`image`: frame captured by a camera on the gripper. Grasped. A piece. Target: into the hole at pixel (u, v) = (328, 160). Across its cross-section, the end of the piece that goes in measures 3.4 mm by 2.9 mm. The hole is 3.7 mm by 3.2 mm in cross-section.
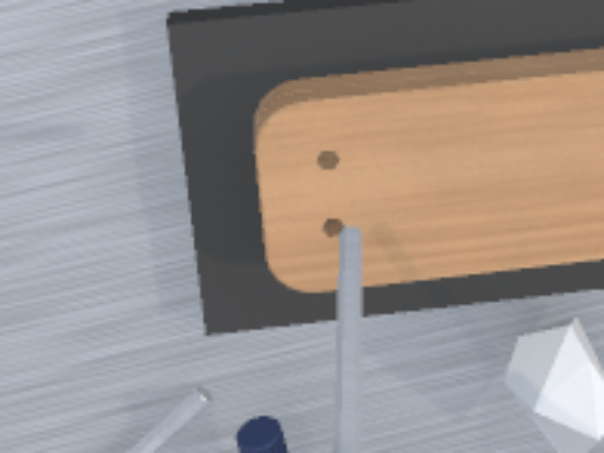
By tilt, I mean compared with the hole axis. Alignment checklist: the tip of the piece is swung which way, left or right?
right
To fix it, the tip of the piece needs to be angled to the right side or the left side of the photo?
It needs to be angled to the left side.
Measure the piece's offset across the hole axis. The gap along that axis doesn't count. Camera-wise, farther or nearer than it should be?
Farther
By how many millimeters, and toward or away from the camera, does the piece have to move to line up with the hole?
5 mm toward the camera.
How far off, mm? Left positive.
-2 mm
